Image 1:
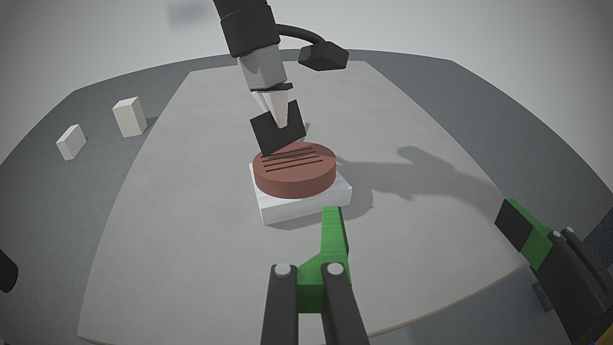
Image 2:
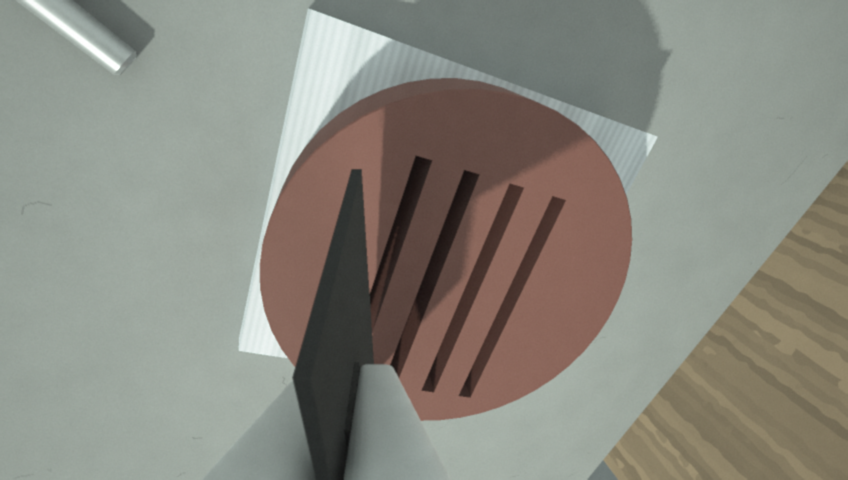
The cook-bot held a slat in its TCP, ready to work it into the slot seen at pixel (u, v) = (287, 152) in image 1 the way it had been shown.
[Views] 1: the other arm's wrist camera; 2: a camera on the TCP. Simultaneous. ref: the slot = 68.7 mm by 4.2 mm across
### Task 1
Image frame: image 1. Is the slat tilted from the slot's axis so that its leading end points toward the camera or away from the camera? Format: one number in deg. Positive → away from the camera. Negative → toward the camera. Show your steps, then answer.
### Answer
If it were straight, the slat would be seen about 66° from end-on
It's seen about 68° from end-on
Its back end leans 68 - 66 = 2° away from the camera, so its leading end points toward the camera
Final answer: -2
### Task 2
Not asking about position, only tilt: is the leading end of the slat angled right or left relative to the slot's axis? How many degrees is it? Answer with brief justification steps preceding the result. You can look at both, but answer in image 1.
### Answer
Leading end at (285, 145)
20 mm back along its center line: (281, 131)
If it were straight, that would be at (284, 131)
The difference has a component of 3.5 px left
At about 0.81 px/mm, that's 3.5 / 0.81 = 4.3 mm
Its back end leans asin(4.3 / 20) = 12° that way, so its leading end points right
Final answer: Right, 12°
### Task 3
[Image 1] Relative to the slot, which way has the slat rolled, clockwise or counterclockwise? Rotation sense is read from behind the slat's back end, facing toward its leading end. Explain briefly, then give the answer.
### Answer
Across its leading end, its midline runs from (264, 157) to (305, 135)
Matched to the slot, that would run from (262, 155) to (309, 137)
So it's rolled about 18° counterclockwise
Final answer: Counterclockwise
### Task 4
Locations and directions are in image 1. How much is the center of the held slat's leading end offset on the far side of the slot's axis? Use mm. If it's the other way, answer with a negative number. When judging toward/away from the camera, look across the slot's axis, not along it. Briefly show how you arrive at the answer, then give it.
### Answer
Image 1: leading end at (285, 145), slot at (287, 152)
Image 2: leading end at (365, 291), slot at (382, 281)
Let g be the gap along the axis, d the offset away from image 1's camera, and s the offset to the right in image 1
s ≈ -0.9 mm
In image 1 it looks 8.3 mm out along the axis: 0.9 g + 0.44 d = 8.3
In image 2 it looks -4.4 mm across the axis (right is positive): -0.82 d + 0.57 s = -4.4
Solving: g = 6.9 mm, d = 4.7 mm
Final answer: 4.7
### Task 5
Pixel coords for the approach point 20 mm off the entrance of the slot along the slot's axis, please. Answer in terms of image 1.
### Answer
(285, 137)
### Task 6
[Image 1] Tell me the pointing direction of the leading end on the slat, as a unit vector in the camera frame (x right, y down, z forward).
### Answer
[0.26, 0.84, 0.48]
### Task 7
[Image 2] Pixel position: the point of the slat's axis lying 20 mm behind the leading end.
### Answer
(355, 356)
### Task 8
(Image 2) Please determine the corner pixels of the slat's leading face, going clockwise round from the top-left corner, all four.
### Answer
(352, 171), (362, 172), (374, 376), (367, 376)
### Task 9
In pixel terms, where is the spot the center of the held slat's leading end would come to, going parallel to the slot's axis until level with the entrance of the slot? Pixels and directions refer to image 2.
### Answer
(364, 277)
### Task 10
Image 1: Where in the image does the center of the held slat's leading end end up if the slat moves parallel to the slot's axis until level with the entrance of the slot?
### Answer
(286, 150)
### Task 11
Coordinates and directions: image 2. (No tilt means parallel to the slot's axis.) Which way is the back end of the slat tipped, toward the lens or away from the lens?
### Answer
Away from the lens
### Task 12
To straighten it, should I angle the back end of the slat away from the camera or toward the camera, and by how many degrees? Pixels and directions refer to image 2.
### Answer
Toward the camera, 9 degrees
